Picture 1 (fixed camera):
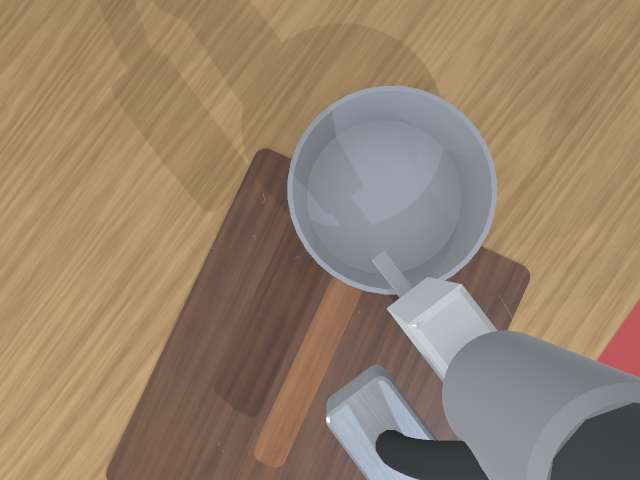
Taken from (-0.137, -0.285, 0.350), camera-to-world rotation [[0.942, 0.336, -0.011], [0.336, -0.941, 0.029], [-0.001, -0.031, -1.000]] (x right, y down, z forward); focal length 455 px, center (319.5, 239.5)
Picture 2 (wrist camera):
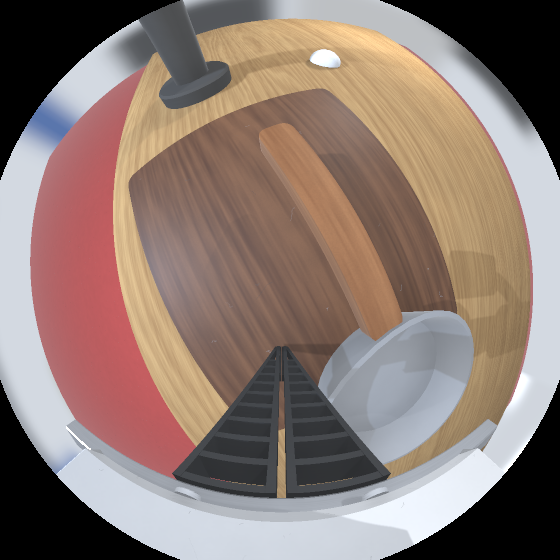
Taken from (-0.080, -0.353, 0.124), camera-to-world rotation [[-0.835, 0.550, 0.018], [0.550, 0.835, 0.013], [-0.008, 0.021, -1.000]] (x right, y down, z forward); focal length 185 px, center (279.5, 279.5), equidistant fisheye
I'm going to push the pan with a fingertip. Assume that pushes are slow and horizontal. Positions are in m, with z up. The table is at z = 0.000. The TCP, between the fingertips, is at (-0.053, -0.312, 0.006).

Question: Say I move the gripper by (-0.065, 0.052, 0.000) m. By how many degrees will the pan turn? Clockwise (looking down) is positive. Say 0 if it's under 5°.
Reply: 25

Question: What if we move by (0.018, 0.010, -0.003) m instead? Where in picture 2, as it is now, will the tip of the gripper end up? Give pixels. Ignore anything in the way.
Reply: (268, 370)

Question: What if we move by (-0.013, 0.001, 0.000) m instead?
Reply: (298, 339)
